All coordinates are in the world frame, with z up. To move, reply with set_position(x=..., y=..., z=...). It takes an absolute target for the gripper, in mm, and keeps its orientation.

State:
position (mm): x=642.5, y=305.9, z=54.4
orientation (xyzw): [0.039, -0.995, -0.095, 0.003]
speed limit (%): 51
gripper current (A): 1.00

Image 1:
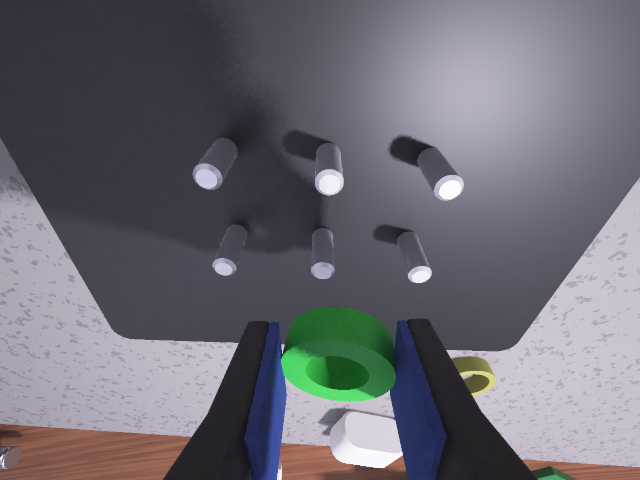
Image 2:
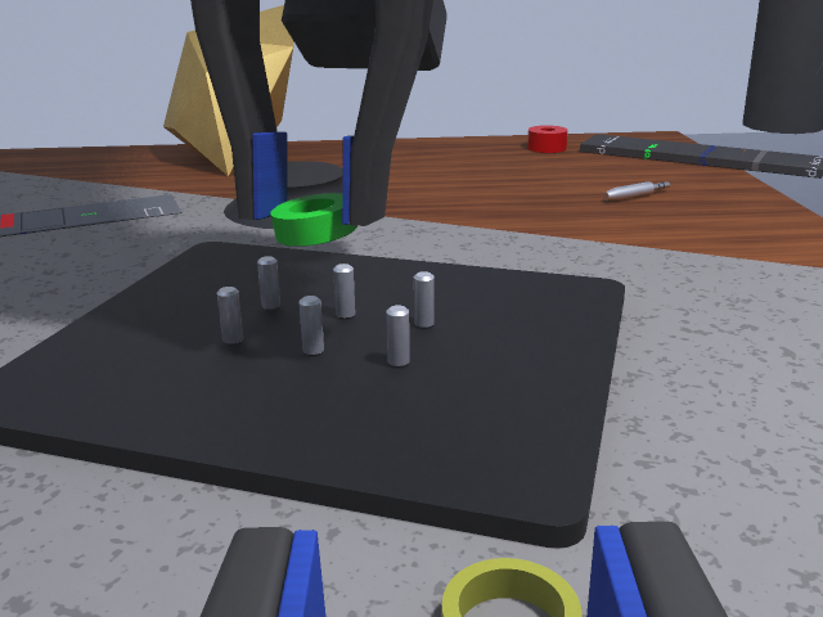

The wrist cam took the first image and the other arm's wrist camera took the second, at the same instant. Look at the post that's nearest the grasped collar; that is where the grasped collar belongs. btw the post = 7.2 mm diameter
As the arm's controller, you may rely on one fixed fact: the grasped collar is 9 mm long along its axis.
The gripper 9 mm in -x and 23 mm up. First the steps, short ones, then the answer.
Now at x=642.5, y=305.9, z=54.4
Move by x=-9.0, y=0.0, z=23.0
x: 642.5 - 9.0 = 633.5
y: 305.9 + 0.0 = 305.9
z: 54.4 + 23.0 = 77.4
=> set_position(x=633.5, y=305.9, z=77.4)

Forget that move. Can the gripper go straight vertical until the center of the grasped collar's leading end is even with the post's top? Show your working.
Now at x=642.5, y=305.9, z=54.4
Move by x=0.0, y=0.0, z=-23.3
x: 642.5 + 0.0 = 642.5
y: 305.9 + 0.0 = 305.9
z: 54.4 - 23.3 = 31.1
=> set_position(x=642.5, y=305.9, z=31.1)
